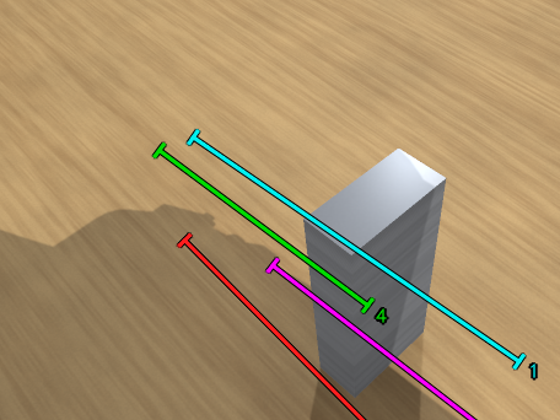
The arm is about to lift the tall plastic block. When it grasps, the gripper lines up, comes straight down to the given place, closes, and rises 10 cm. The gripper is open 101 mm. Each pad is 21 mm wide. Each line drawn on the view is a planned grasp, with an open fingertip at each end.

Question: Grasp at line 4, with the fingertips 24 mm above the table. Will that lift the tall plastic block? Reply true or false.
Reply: false
